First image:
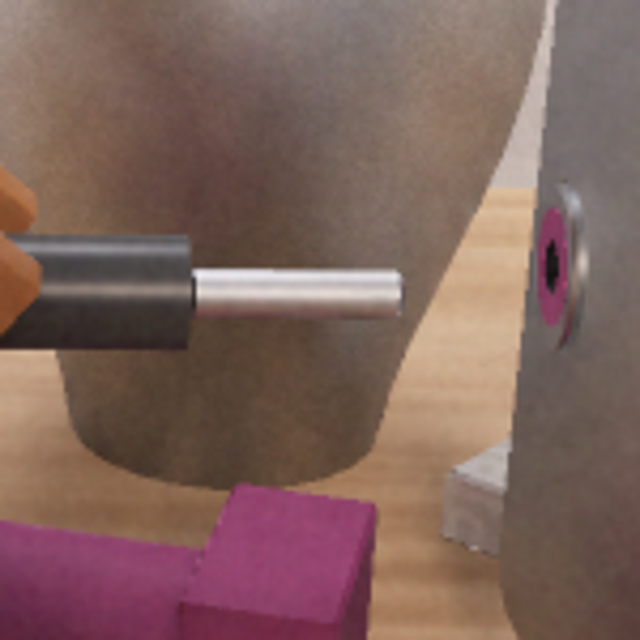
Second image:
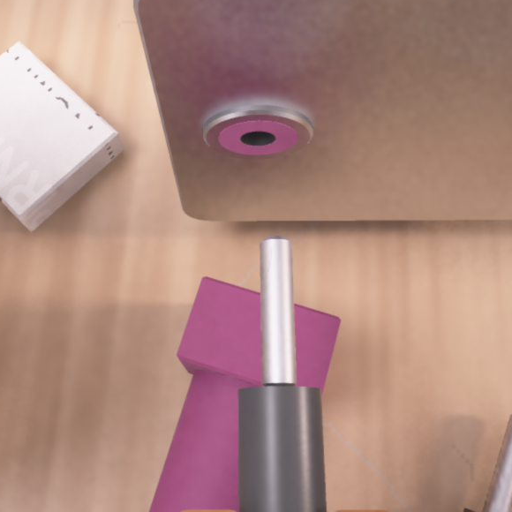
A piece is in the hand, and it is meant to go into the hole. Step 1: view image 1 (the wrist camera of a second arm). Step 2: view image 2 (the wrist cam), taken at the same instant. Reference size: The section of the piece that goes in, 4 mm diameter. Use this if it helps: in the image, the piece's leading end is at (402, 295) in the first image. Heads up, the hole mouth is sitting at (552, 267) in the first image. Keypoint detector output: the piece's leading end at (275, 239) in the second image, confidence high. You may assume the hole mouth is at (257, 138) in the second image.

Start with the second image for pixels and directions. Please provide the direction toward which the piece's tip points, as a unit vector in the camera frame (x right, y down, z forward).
[0.00, -0.94, 0.35]
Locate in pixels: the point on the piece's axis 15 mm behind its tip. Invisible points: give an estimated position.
(278, 362)
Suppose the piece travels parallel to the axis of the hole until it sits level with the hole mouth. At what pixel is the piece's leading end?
(273, 144)
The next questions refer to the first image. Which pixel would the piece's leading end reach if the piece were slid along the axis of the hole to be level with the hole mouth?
(555, 296)
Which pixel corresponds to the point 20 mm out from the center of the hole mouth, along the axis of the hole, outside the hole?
(315, 264)
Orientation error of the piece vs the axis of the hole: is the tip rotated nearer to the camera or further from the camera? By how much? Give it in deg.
0 degrees
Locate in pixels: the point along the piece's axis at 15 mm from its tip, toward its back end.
(222, 293)
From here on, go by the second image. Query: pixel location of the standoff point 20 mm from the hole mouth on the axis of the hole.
(260, 292)
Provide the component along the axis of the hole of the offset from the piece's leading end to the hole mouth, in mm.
12.9
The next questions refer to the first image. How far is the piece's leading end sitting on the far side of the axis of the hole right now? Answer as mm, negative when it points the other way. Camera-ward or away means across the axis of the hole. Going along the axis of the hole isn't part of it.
-1.2
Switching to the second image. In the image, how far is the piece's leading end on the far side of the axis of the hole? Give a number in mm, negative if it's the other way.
+1.9
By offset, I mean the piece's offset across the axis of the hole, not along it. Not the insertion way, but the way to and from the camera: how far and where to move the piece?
1.9 mm closer to the camera
